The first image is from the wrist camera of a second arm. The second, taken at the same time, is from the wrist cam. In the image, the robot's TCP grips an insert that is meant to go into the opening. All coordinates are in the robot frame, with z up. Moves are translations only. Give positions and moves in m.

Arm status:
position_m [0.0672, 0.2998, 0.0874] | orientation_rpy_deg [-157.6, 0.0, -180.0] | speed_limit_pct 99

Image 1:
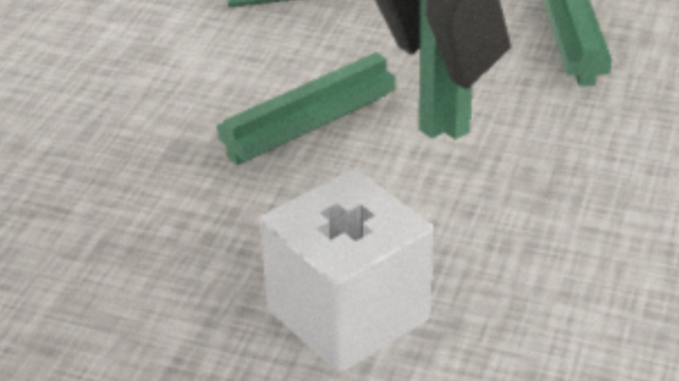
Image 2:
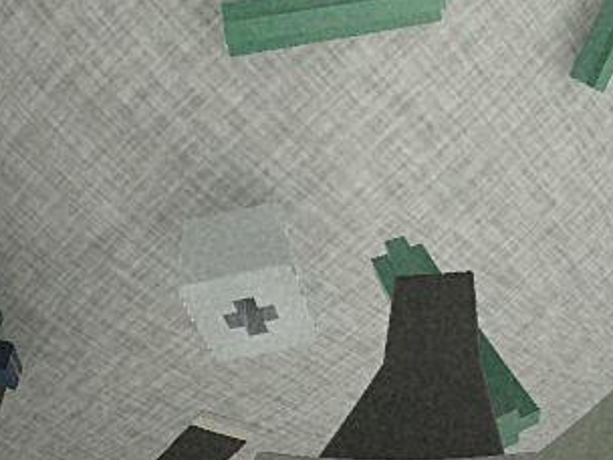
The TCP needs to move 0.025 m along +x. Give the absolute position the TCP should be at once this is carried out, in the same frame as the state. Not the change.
[0.0922, 0.2998, 0.0874]
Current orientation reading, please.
[-157.6, 0.0, -180.0]
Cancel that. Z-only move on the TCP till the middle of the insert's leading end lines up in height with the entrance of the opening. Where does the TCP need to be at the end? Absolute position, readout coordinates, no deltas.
[0.0672, 0.2998, 0.0845]
